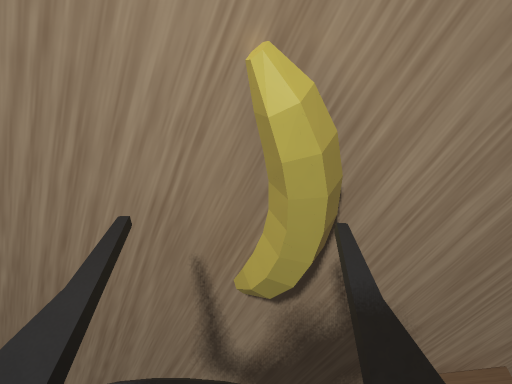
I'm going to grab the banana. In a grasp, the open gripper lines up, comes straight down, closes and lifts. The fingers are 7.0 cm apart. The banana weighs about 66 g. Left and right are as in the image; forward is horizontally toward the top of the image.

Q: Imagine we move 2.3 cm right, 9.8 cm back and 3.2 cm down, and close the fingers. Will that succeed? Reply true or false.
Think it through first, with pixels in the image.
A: Open fingertips: (222, 310) and (344, 314)
Their height above the table: 1.7 cm
Way in: clear.
Between the pads: nothing. They close 1.2 cm to the side of it.
Answer: false

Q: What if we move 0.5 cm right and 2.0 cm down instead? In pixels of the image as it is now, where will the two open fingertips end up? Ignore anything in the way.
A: (158, 186) and (340, 192)
